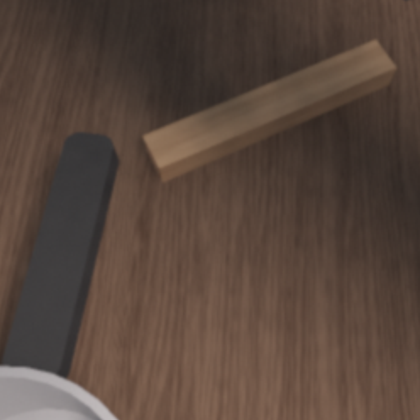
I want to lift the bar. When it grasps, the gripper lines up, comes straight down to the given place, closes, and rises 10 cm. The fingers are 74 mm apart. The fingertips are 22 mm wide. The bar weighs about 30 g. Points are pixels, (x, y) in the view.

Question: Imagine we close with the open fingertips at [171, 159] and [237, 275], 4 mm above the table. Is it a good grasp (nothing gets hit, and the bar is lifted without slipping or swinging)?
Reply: No
